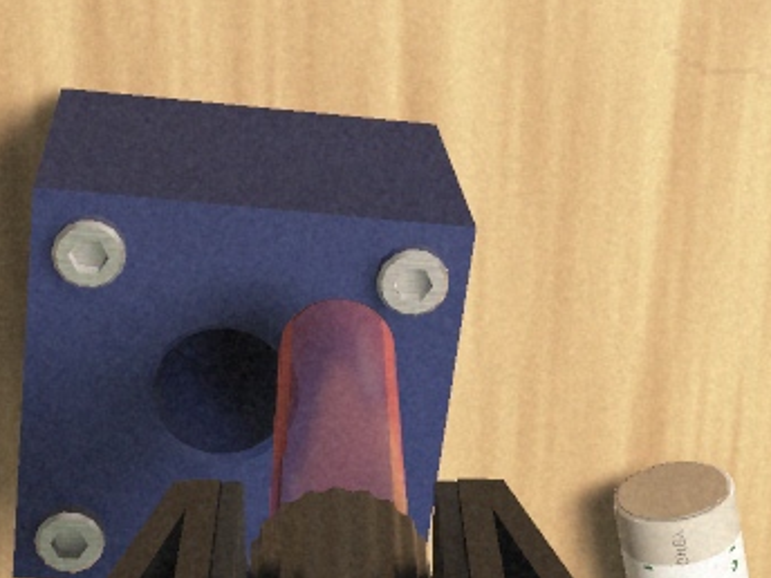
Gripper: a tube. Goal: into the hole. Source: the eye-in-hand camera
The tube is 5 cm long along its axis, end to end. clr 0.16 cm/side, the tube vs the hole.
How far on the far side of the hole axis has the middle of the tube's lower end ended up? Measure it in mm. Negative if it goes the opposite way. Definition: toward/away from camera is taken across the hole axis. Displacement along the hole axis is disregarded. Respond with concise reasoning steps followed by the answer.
Tip at (337, 347), hole at (222, 395)
Gap along the axis ≈ 12.7 mm
Pushed straight in, it lands at (328, 294)
Its miss has a component of 92.3 px to the near side
Scale that way ≈ 9.57 px/mm
Offset = 92.3 / 9.57 = 9.6 mm
Final answer: -9.6
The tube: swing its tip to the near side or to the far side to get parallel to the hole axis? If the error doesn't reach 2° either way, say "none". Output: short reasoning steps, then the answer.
If it were straight, the tube would be seen about 24° from end-on
It's seen about 24° from end-on
Its rear end leans 24 - 24 = 0°
Final answer: none
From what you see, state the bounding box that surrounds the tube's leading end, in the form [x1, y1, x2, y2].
[285, 300, 388, 393]
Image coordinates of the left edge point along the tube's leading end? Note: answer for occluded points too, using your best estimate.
(285, 350)
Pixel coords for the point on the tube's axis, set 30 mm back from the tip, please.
(338, 515)
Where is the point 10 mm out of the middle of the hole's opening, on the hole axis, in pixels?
(222, 441)
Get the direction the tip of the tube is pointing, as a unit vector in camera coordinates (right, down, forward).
[-0.01, -0.42, 0.91]
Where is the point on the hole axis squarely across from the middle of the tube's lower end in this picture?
(222, 454)
